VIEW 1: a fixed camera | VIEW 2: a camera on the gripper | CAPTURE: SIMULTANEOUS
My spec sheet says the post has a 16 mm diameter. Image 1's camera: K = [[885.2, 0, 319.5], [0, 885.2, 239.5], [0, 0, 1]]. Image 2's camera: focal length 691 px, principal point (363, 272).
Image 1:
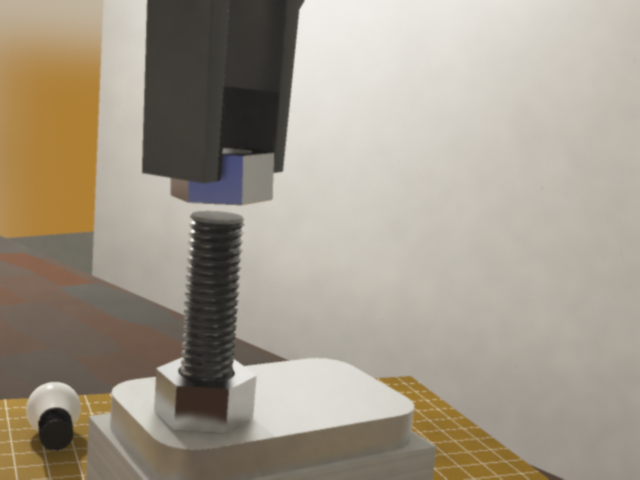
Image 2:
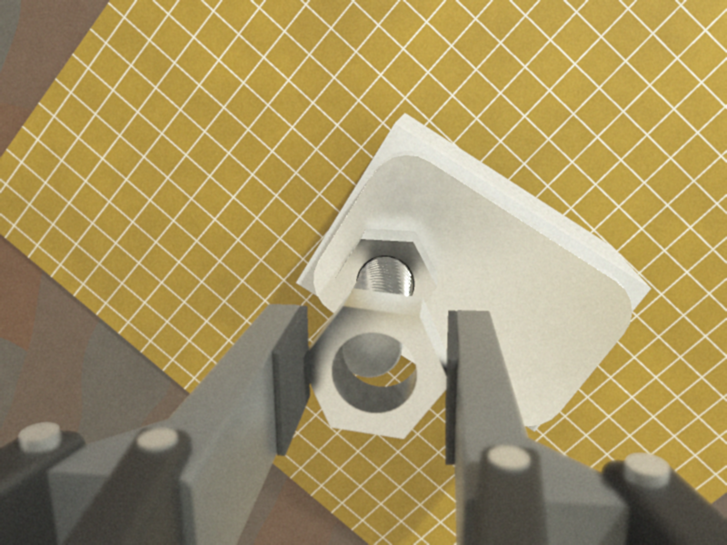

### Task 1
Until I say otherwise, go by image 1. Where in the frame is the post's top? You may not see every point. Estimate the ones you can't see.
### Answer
(217, 215)
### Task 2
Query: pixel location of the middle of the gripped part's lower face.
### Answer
(221, 198)
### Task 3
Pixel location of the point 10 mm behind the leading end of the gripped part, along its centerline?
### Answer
(222, 163)
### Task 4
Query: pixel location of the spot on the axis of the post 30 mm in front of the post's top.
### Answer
(224, 109)
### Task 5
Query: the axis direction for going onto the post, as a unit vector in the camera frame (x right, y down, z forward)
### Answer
[-0.09, 0.98, 0.19]
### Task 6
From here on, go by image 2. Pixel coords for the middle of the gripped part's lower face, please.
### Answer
(381, 349)
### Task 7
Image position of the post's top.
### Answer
(367, 346)
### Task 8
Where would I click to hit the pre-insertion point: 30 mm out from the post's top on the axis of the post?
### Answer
(349, 409)
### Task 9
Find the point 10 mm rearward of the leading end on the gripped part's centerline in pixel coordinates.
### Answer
(376, 366)
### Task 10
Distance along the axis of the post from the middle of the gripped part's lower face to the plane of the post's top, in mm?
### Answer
4.5 mm
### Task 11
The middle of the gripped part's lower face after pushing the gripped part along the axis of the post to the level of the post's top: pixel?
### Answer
(383, 341)
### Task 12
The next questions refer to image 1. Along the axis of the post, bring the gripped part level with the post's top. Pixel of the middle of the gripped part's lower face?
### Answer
(220, 213)
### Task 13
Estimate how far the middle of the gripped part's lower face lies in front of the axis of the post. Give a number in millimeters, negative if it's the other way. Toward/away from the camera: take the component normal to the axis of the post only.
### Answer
-3.6
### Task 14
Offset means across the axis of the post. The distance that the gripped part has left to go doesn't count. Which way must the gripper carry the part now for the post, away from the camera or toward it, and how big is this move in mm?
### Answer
Toward the camera, 3.6 mm.
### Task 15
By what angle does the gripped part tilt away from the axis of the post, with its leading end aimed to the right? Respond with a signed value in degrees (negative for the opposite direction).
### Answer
2.8
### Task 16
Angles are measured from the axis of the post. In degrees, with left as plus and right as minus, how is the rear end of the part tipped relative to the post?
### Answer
+2.8°
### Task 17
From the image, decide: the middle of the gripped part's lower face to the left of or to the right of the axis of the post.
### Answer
Right
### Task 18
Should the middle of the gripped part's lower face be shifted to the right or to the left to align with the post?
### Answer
Left
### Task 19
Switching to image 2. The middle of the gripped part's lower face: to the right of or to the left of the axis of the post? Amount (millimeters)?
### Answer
3.1 mm right
